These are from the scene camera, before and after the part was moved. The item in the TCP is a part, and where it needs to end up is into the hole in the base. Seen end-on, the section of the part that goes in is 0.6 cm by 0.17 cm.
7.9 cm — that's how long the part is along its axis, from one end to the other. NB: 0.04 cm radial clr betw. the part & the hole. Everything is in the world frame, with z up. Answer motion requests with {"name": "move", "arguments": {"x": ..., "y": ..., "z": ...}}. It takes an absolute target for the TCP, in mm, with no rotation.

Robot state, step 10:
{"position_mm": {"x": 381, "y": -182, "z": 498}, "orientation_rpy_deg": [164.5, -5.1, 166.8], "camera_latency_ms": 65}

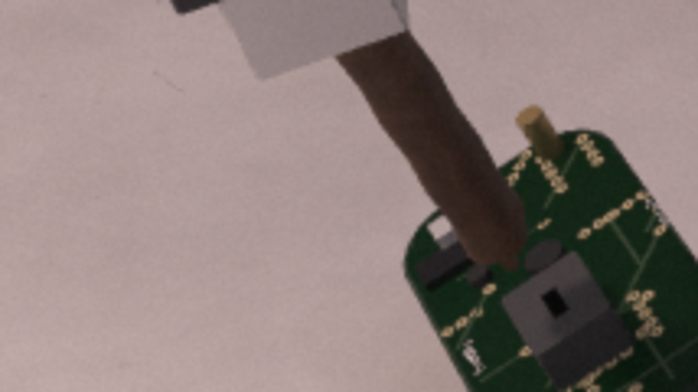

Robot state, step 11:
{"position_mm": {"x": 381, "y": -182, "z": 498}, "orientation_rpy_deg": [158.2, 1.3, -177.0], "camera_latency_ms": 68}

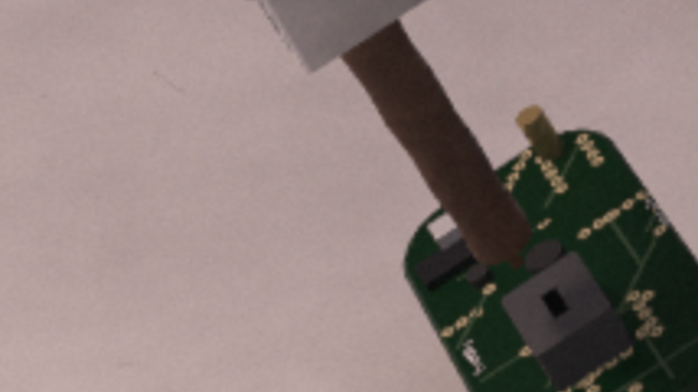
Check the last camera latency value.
68 ms
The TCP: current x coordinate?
381 mm
